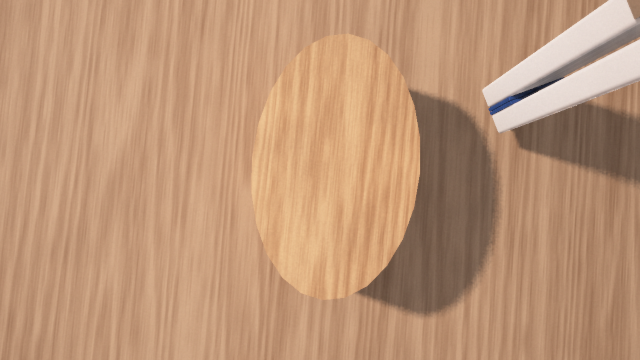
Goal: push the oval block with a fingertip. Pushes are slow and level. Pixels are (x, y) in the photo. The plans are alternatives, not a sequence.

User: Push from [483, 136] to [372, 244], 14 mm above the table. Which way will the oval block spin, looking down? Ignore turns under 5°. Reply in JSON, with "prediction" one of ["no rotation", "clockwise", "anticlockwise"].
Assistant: {"prediction": "clockwise"}

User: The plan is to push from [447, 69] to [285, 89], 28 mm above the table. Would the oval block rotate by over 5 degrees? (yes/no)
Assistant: yes

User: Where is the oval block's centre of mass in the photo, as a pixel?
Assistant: [334, 169]

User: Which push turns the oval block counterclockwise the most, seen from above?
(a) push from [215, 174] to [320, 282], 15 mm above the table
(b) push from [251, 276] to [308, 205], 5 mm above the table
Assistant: (a)

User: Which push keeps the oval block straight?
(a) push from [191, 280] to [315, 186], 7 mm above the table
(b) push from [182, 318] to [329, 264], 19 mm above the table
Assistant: (a)

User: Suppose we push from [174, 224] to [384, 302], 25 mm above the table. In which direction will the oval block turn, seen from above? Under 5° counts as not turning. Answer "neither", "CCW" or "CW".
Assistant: CCW
